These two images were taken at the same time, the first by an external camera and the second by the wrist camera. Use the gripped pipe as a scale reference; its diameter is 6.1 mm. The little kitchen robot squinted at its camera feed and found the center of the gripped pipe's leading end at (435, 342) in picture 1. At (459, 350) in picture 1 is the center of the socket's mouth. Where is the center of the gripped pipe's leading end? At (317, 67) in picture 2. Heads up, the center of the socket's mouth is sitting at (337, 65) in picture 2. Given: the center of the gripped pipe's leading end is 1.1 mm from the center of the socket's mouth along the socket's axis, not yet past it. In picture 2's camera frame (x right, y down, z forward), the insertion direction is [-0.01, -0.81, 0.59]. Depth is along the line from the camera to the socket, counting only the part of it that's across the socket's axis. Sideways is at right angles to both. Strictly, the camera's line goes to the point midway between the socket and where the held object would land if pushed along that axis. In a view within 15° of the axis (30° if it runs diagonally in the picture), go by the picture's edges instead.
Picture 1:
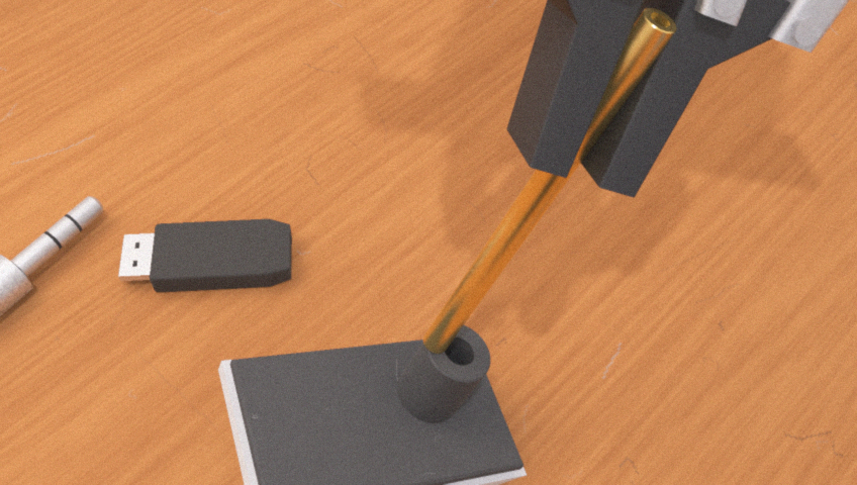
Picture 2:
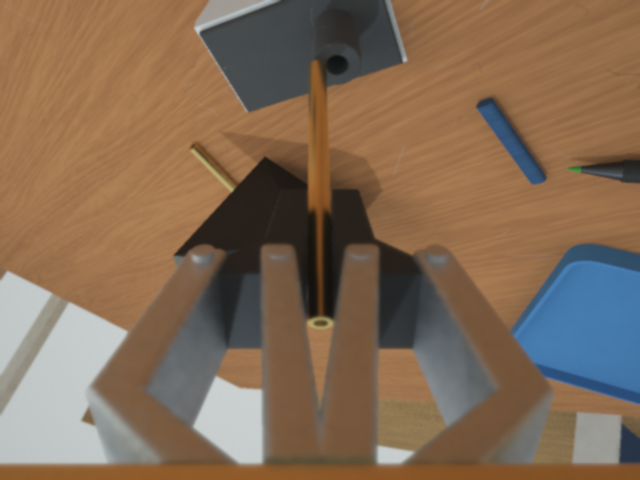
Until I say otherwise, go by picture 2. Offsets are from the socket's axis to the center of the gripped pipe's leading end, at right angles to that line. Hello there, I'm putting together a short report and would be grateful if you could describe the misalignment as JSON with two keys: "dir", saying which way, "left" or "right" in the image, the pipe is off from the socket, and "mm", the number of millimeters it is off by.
{"dir": "left", "mm": 7}
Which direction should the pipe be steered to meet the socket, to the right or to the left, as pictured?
It should be steered to the right.
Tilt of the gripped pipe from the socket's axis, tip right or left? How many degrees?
0°
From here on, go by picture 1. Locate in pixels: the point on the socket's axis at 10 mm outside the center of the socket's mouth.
(476, 327)
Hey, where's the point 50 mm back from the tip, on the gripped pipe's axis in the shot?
(530, 206)
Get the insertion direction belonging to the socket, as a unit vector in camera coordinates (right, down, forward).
[-0.36, 0.62, 0.70]
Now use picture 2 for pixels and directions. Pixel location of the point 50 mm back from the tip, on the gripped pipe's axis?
(318, 176)
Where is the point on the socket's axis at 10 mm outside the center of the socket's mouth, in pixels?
(337, 83)
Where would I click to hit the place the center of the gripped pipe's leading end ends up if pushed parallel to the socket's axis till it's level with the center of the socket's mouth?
(317, 65)
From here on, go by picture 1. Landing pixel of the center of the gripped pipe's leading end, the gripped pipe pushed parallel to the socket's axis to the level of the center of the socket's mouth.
(433, 344)
